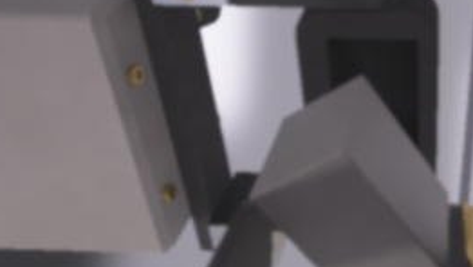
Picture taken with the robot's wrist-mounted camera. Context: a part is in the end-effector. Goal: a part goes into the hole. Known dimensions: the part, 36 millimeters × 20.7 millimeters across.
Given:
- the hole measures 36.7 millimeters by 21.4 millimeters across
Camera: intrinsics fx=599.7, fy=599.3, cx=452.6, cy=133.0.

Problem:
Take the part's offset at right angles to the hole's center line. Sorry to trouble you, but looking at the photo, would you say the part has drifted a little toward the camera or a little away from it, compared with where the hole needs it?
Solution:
away

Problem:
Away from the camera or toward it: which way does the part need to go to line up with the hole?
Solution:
toward

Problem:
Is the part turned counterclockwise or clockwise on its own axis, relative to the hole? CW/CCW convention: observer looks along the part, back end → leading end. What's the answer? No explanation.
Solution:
Counterclockwise

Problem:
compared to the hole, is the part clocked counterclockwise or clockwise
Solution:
counterclockwise

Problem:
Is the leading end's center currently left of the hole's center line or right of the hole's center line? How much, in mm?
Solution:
Right, 0.7 mm

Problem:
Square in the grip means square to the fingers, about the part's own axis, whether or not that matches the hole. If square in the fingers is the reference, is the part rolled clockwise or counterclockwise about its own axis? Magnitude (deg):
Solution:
Counterclockwise, 32°

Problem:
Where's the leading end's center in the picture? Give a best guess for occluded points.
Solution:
(369, 156)

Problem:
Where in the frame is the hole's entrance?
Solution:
(375, 107)

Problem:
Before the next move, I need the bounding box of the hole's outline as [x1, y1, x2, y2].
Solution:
[326, 38, 418, 167]

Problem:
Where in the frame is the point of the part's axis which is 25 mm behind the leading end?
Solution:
(357, 229)

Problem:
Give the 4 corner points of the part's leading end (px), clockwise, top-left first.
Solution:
(283, 117), (362, 74), (448, 192), (375, 226)

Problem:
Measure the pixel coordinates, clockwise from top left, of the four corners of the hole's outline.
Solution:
(326, 38), (418, 40), (418, 167), (337, 166)

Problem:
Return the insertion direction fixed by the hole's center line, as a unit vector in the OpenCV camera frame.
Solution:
[-0.02, -0.54, 0.84]

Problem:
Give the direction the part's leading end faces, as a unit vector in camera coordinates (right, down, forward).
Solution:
[-0.02, -0.53, 0.85]

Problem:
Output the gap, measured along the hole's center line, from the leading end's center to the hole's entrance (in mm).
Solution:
17.1 mm

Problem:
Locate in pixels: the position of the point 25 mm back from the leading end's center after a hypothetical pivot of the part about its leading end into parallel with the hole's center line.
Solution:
(356, 230)
